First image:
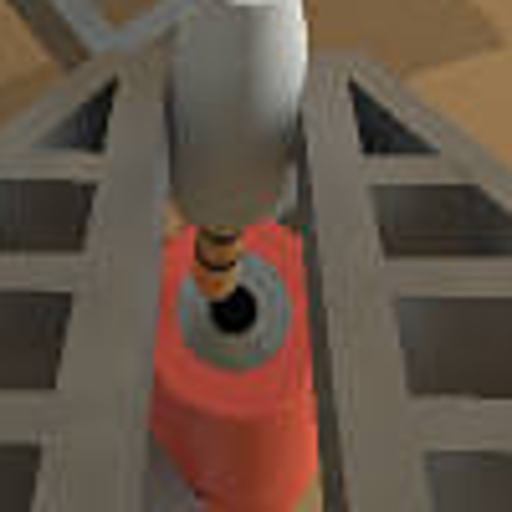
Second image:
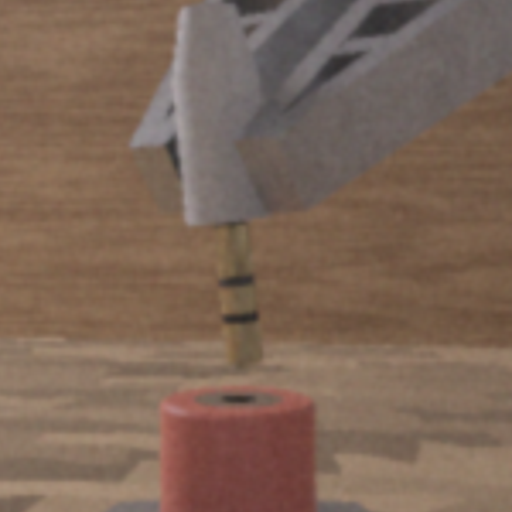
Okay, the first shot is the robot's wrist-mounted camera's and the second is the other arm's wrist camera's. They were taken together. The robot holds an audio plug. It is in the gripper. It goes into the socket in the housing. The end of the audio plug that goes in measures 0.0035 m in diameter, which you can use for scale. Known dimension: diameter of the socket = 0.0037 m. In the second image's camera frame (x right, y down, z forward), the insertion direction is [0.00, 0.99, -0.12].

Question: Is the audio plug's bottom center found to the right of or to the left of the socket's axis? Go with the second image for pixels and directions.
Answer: Right
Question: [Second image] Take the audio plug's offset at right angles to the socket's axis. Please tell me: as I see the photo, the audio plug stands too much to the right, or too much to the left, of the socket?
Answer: Too much to the right
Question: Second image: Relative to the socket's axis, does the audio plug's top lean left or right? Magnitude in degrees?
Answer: Left, 6 deg
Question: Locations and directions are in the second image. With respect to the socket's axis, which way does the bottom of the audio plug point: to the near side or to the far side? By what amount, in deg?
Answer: Far side, 1 deg
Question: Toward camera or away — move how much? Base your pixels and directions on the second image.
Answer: 1 mm away from the camera.
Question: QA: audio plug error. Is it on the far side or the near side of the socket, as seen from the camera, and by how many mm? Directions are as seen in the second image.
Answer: Near side, 1 mm
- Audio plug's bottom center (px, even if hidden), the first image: (214, 279)
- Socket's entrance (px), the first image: (233, 309)
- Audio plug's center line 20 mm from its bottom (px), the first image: (233, 118)
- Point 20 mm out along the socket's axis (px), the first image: (233, 177)
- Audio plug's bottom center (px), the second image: (245, 365)
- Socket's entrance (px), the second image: (238, 399)
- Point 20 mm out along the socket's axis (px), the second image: (238, 194)
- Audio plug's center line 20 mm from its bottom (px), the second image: (224, 160)
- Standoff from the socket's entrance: 3 mm
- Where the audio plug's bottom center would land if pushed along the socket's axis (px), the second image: (245, 402)
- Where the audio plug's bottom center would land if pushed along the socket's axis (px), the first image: (214, 300)
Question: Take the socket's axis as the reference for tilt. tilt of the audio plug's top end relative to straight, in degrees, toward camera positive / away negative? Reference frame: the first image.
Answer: -5°
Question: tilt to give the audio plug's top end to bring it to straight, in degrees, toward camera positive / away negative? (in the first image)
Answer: +5°
